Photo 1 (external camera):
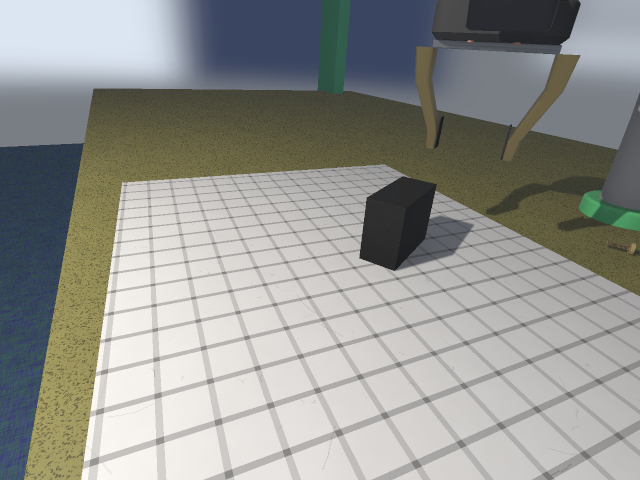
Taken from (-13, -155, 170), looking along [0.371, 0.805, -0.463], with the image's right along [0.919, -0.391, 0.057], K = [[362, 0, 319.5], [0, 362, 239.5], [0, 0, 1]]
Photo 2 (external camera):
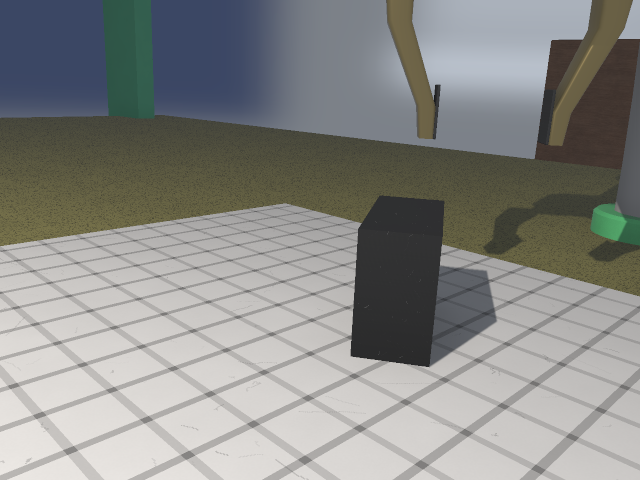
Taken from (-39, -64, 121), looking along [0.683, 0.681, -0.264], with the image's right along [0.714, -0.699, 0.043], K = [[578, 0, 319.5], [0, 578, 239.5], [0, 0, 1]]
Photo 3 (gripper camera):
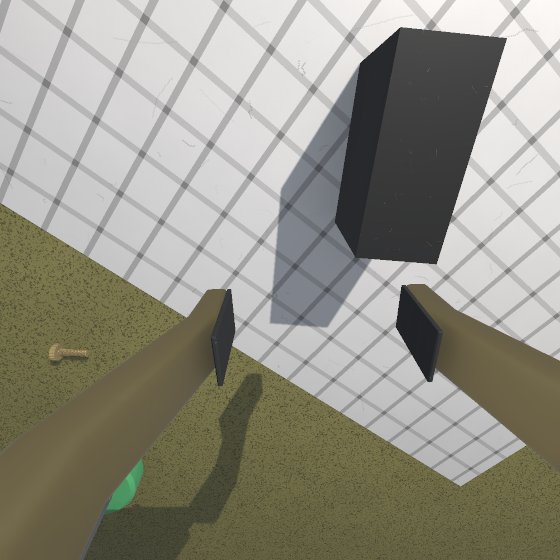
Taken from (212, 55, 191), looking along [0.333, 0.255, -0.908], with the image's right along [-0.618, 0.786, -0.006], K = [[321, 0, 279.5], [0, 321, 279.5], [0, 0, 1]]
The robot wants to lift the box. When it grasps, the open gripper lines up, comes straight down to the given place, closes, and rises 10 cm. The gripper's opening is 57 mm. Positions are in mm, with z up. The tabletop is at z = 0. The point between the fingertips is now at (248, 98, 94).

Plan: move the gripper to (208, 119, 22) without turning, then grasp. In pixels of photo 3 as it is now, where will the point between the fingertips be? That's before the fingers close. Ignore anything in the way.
(382, 209)

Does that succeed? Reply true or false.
true

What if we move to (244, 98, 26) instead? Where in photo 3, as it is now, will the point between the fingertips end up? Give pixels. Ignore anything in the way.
(308, 240)

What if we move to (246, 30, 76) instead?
(162, 170)

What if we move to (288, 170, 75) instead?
(367, 422)
